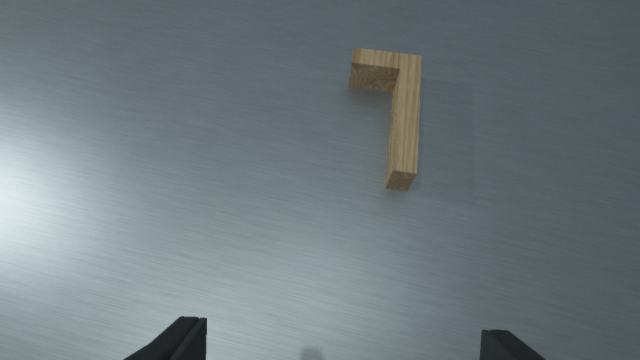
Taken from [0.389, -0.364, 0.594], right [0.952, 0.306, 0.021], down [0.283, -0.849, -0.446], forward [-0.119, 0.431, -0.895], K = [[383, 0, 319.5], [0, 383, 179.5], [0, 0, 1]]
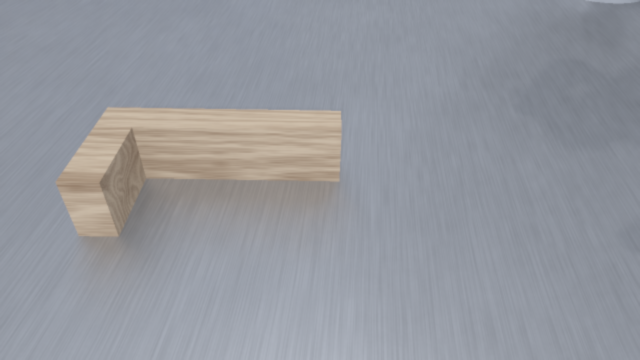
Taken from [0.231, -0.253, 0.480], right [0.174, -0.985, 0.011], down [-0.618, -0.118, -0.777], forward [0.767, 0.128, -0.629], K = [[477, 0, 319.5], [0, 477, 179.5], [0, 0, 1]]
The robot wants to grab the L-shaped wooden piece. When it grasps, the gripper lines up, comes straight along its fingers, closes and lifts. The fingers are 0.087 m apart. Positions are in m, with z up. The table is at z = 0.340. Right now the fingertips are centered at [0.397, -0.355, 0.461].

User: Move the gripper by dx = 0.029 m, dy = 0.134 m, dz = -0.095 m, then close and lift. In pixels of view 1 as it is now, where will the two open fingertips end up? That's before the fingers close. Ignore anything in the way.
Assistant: [364, 163] and [491, 168]

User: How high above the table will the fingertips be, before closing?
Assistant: 0.026 m

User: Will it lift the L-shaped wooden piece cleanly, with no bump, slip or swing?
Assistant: Yes.

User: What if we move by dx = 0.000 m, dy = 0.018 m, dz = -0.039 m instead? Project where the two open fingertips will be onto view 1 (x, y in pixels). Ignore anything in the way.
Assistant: [247, 304] and [448, 313]

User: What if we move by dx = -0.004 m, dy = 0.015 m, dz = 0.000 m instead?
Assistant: [214, 293] and [472, 304]

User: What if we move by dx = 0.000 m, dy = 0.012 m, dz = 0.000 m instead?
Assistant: [222, 306] and [483, 317]

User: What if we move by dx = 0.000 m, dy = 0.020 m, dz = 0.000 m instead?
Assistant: [232, 282] and [486, 293]

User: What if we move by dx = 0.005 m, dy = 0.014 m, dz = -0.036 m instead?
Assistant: [252, 318] and [460, 327]
